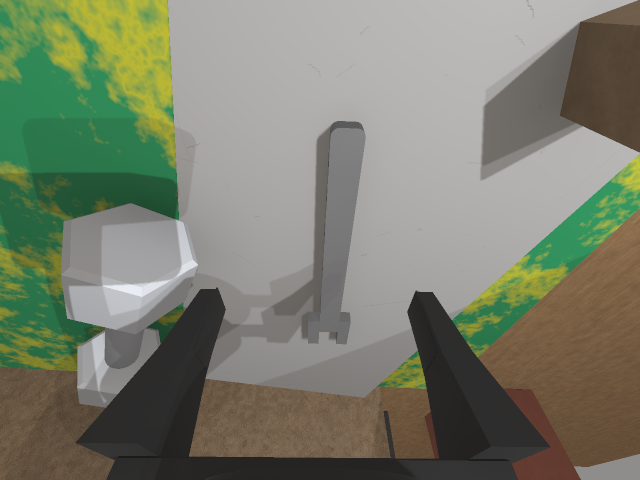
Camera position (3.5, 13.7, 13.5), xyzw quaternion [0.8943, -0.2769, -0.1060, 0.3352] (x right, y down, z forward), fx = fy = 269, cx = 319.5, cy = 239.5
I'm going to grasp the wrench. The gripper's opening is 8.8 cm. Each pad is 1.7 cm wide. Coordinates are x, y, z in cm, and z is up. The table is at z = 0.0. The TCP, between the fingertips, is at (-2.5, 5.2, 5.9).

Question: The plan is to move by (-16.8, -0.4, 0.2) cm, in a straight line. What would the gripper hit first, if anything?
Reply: Nothing
